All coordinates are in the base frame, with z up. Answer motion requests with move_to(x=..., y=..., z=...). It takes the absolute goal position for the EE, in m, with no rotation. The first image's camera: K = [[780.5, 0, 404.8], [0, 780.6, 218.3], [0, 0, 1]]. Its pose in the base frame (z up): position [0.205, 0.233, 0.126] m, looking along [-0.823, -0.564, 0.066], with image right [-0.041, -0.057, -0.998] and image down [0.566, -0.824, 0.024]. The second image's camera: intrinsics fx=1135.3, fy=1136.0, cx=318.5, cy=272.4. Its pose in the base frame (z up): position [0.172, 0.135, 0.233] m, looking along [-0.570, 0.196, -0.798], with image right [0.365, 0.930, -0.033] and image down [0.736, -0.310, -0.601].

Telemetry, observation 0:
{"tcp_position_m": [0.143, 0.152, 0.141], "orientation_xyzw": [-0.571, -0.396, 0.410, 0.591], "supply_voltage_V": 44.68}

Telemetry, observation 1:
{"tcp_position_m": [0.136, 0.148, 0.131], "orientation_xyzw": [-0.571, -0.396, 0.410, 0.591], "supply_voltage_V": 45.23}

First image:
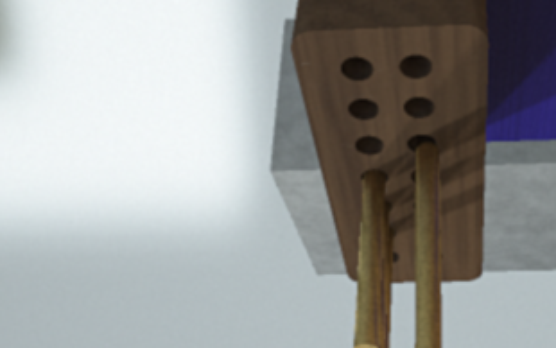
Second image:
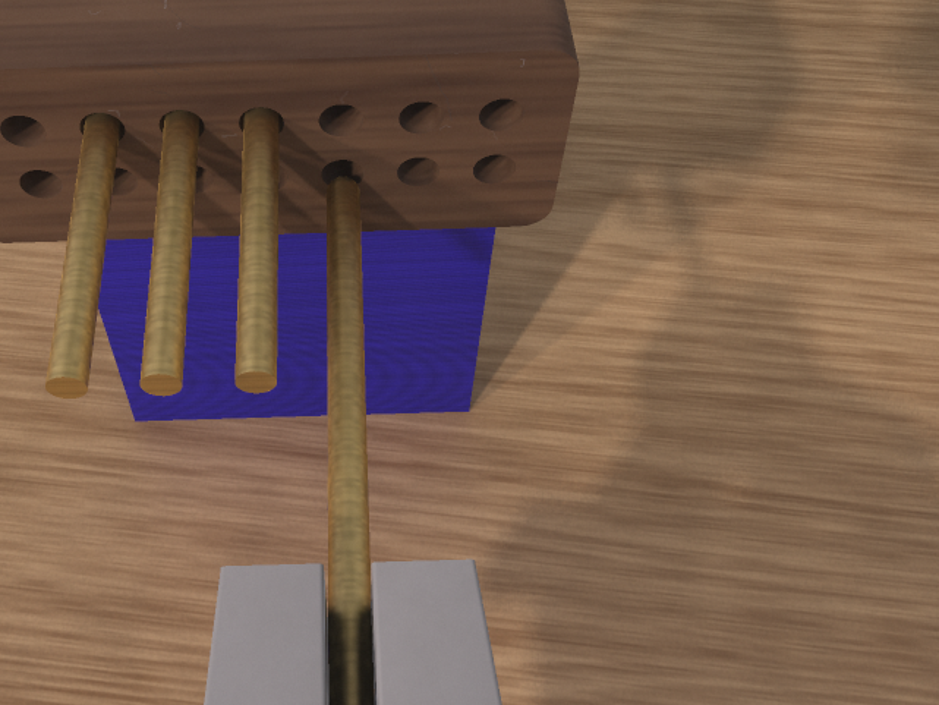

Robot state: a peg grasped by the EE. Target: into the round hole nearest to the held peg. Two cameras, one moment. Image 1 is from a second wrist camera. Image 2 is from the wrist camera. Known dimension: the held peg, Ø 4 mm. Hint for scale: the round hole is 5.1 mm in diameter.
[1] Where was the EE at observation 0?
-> [0.143, 0.152, 0.141]
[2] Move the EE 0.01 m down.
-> move_to(x=0.136, y=0.148, z=0.121)
